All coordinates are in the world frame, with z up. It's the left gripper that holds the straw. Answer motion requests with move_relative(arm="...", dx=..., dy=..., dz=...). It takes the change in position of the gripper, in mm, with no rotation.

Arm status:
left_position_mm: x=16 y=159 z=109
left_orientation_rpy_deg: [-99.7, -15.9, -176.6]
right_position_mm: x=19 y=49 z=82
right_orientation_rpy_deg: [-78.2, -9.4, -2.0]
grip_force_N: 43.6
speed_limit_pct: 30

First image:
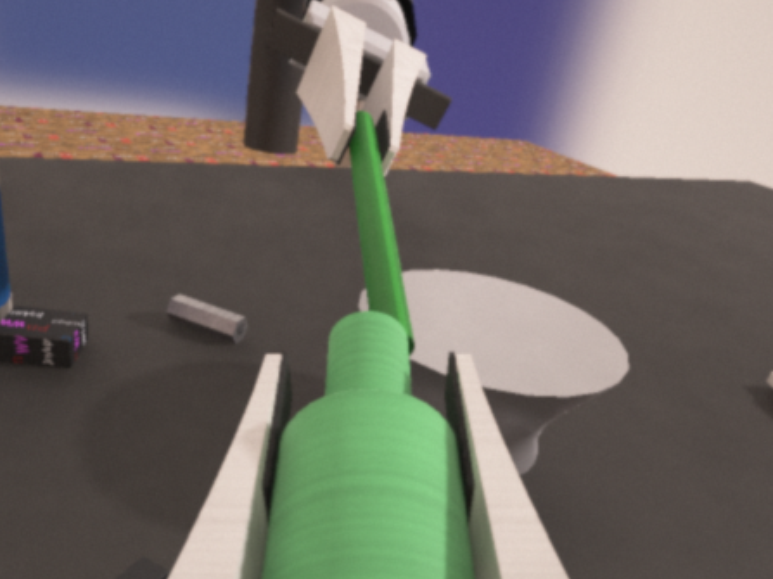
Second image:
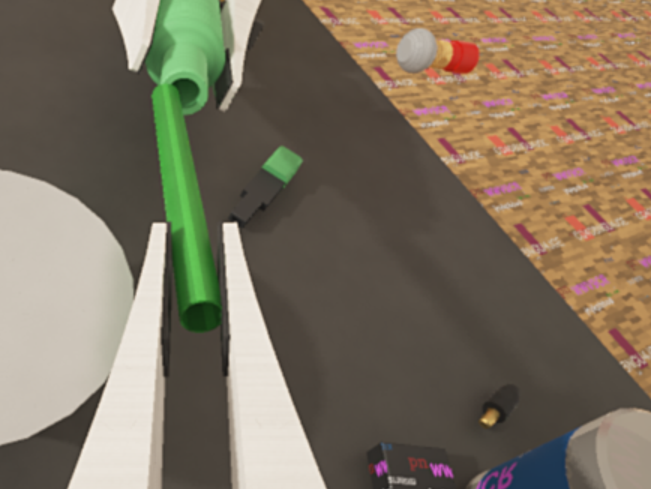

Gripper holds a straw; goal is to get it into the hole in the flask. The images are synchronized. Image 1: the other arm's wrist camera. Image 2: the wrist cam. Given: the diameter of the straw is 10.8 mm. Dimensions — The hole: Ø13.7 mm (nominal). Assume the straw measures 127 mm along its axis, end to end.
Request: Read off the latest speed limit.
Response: 30%
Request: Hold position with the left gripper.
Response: move_relative(arm="left", dx=0, dy=0, dz=0)
